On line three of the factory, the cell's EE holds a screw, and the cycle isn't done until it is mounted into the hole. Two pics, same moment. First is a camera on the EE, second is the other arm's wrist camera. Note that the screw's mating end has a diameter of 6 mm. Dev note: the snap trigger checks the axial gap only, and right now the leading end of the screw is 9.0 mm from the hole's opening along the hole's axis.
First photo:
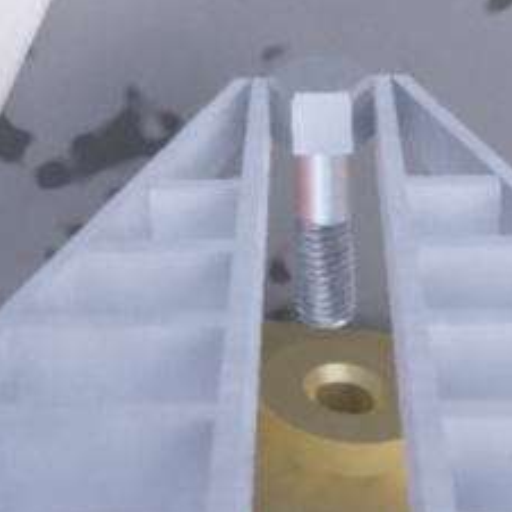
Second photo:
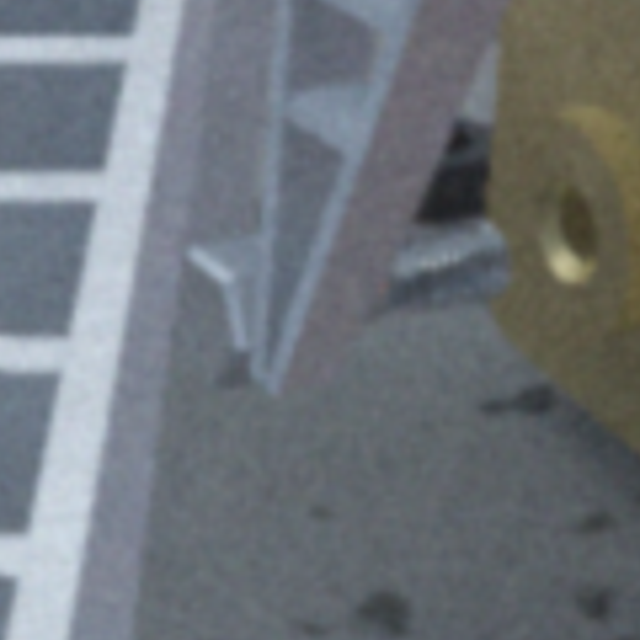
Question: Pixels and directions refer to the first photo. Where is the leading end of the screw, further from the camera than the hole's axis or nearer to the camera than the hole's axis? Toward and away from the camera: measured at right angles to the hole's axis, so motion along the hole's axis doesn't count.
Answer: nearer

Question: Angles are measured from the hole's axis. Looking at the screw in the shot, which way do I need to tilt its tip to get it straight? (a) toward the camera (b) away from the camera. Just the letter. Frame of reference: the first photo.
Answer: a

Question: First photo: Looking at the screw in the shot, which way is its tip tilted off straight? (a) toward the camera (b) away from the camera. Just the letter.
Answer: b

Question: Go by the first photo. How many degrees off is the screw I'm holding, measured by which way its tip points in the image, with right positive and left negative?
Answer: 6.9°

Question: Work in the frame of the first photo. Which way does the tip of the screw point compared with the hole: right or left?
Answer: Right

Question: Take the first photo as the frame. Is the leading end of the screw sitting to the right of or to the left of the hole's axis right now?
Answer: left

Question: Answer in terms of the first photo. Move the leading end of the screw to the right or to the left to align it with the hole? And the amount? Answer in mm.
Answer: 3.0 mm right
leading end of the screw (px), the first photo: (326, 312)
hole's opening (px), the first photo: (346, 388)
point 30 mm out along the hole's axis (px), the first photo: (381, 121)
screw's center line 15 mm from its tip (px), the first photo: (323, 182)
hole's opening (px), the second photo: (566, 228)
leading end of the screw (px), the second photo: (489, 259)
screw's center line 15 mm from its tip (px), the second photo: (331, 293)
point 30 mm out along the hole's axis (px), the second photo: (227, 299)
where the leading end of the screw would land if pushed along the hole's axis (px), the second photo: (587, 238)
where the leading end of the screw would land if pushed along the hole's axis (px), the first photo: (316, 388)
